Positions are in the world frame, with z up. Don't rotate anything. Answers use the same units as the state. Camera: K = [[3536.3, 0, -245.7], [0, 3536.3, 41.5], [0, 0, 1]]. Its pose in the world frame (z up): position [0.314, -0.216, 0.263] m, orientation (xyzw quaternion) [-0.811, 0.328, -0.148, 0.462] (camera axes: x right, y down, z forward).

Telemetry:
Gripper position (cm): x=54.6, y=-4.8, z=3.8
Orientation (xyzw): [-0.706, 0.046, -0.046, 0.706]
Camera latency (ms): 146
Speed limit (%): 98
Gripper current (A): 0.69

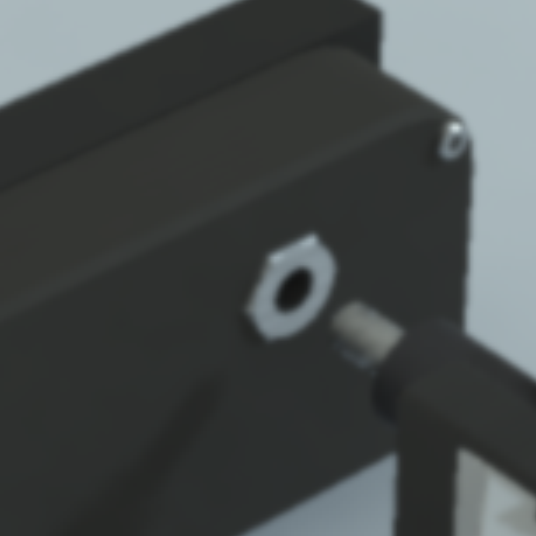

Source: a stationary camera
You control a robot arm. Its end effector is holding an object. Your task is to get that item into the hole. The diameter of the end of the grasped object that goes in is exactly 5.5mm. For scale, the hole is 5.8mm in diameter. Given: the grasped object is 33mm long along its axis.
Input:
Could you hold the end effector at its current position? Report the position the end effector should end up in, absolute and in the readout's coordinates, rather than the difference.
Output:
x=54.6, y=-4.8, z=3.8
